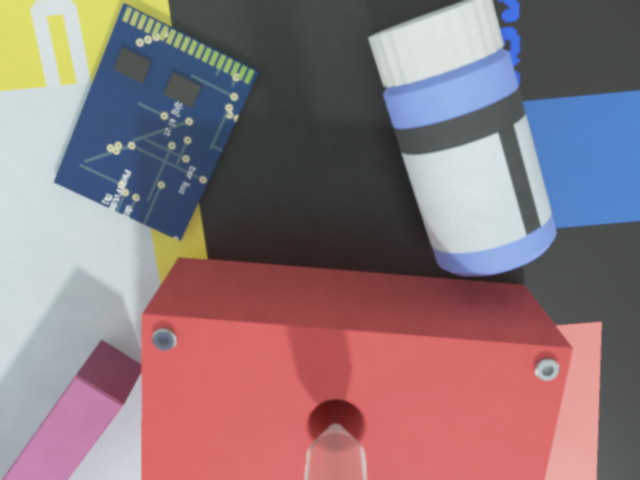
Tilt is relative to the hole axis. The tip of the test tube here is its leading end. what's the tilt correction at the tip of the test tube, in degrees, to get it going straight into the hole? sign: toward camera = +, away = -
+2°

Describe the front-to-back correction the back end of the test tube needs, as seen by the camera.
Leaning away from the camera
